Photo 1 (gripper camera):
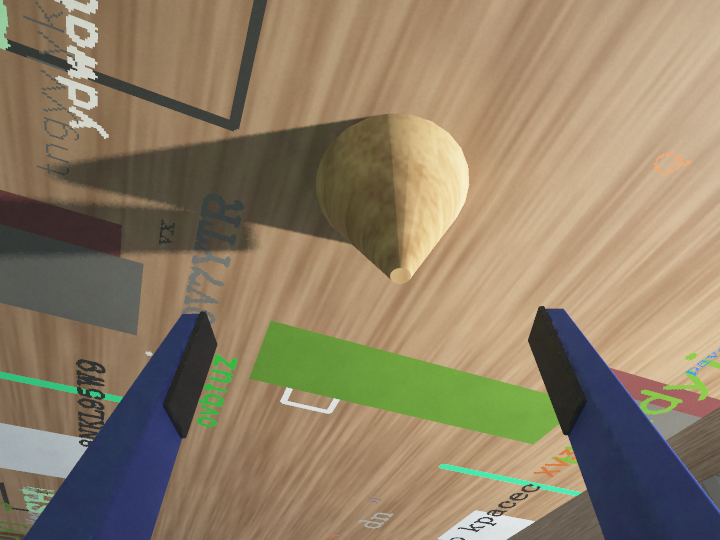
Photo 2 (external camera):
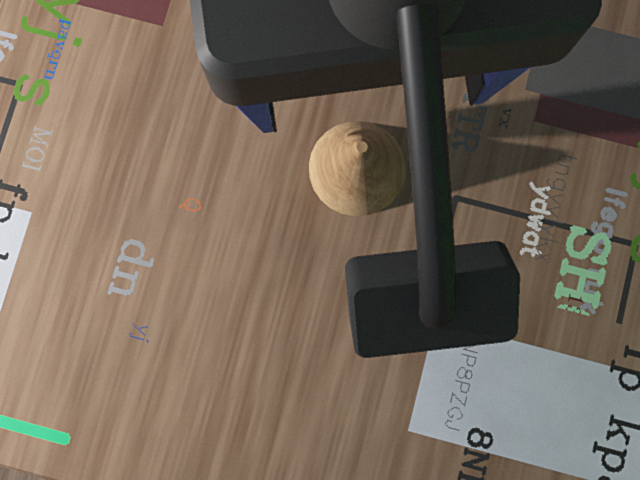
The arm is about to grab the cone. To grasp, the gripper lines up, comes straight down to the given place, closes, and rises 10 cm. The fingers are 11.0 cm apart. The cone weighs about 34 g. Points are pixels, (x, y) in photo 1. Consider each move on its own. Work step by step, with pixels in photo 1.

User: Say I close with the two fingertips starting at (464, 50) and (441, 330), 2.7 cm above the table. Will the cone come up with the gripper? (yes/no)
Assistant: Way in: clear.
The fingers overlap it by 1.2 cm from their tips.
They meet a corner or a slope.
That's too steep for friction to hold.
Answer: no

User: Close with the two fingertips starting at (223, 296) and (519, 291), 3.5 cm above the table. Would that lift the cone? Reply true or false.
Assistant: Way in: clear.
Between the pads: nothing. They close 0.3 cm to the side of it.
Answer: false
